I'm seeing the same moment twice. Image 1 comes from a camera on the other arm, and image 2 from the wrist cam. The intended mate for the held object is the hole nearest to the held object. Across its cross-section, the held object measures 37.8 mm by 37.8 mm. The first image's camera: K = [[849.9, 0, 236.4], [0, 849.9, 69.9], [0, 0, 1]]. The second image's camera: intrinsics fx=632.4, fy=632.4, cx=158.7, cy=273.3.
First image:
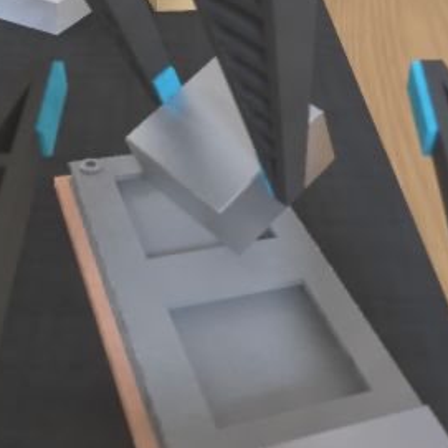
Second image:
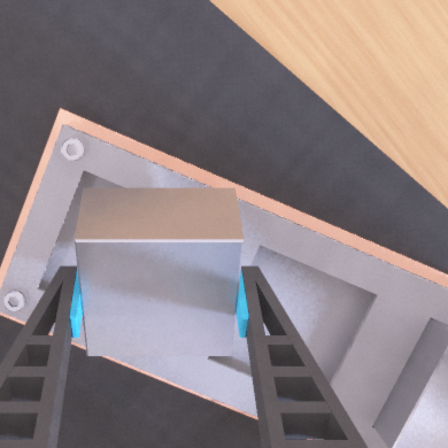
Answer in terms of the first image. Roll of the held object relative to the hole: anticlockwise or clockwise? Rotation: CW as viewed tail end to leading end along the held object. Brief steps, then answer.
Across its leading end, its midline runs from (193,217) to (284,128)
Matched to the hole, that would run from (180,200) to (299,143)
So it's rolled about 22° anticlockwise
Answer: Anticlockwise
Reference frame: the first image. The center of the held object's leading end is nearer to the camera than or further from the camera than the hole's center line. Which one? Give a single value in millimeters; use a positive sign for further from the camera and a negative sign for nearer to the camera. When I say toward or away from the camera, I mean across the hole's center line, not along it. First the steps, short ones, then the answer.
Leading end at (240,171), hole at (192,205)
Gap along the axis ≈ 17.0 mm
Pushed straight in, it lands at (234,219)
Its miss has a component of 9.0 px nearer to the camera
Scale that way ≈ 2.13 px/mm
Offset = 9.0 / 2.13 = 4.2 mm
Answer: -4.2
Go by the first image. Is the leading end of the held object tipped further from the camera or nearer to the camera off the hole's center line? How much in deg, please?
22° further
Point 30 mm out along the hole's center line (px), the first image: (201,119)
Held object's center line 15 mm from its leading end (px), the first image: (227,140)
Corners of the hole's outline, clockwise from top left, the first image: (112,176), (230,160), (277,237), (146,259)
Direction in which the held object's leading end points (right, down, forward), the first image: [0.23, 0.64, 0.73]
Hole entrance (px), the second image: (120,256)
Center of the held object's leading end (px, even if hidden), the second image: (159,246)
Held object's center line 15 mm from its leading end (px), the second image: (159,283)
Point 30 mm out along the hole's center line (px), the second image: (109,277)
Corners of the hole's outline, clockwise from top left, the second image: (83,170), (205,221), (154,337), (37,289)
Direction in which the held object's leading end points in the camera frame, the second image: [0.00, -0.64, 0.77]
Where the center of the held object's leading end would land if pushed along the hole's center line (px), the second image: (160,237)
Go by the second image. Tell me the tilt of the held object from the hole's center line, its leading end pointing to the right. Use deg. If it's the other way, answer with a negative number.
-1
